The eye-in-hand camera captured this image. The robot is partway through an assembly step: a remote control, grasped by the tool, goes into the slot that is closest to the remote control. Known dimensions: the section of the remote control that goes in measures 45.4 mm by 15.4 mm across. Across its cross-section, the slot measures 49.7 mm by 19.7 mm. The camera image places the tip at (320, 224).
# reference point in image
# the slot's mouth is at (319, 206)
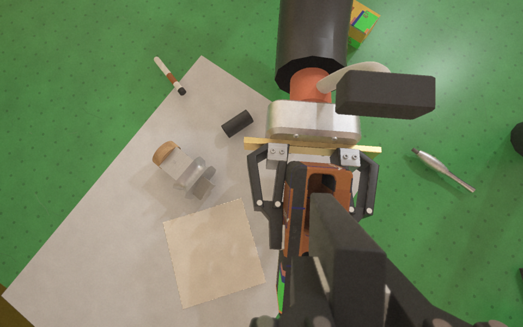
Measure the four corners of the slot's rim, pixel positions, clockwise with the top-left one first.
(309, 173), (335, 175), (328, 238), (303, 236)

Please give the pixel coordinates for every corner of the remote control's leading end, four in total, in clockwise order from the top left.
(311, 193), (331, 194), (329, 255), (309, 253)

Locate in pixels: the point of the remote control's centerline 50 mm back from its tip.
(330, 252)

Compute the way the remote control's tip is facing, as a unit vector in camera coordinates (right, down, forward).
[0.14, -0.06, 0.99]

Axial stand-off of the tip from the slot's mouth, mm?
11.4 mm

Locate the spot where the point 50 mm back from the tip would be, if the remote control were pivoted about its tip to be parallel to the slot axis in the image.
(344, 257)

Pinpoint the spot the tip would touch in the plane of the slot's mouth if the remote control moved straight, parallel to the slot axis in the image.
(316, 219)

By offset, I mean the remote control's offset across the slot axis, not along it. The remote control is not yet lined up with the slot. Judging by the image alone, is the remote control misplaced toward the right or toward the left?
Toward the left

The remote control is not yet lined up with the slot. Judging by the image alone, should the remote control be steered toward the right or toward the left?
Toward the right

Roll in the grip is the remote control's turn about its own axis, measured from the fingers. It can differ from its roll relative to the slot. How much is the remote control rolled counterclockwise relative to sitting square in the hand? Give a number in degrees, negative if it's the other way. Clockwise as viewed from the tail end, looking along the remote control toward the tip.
-0.3

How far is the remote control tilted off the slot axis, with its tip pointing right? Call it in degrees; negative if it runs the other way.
+7.9

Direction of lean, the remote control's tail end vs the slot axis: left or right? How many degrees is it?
Left, 7.9°

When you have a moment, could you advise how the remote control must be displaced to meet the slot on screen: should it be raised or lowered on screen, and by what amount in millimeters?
Raised, 10.0 mm

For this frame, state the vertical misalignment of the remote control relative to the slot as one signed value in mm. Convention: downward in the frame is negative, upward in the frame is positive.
-10.0 mm

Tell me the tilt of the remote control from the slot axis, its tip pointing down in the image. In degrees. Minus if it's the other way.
+3.3

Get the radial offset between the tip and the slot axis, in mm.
10.2 mm
